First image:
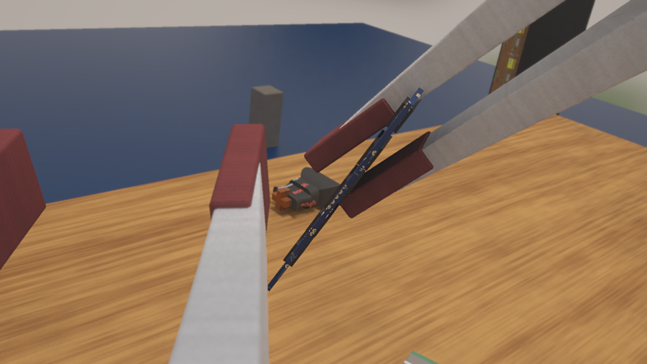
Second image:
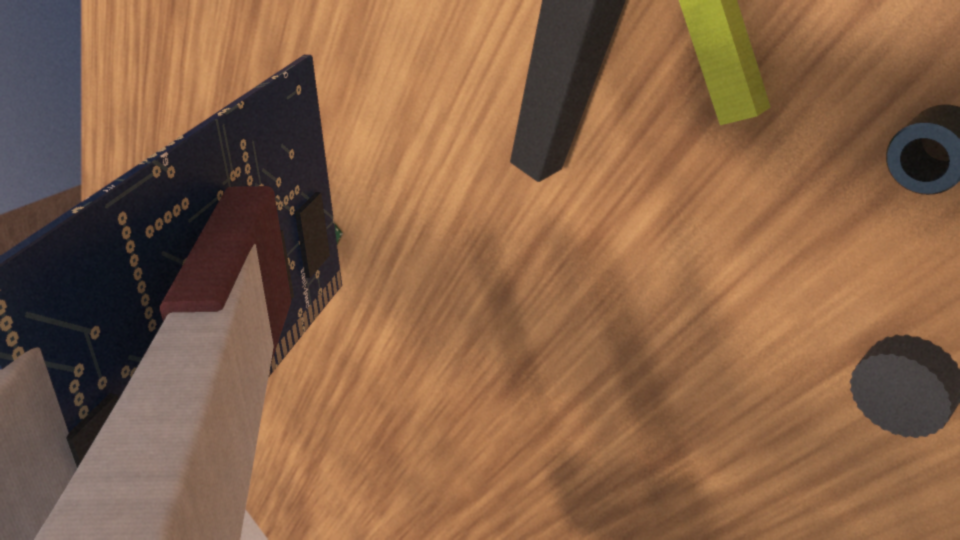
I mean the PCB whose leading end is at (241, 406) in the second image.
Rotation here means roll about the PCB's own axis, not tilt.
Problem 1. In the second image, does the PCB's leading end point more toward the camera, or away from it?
away
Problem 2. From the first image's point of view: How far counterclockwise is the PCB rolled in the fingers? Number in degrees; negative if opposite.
17
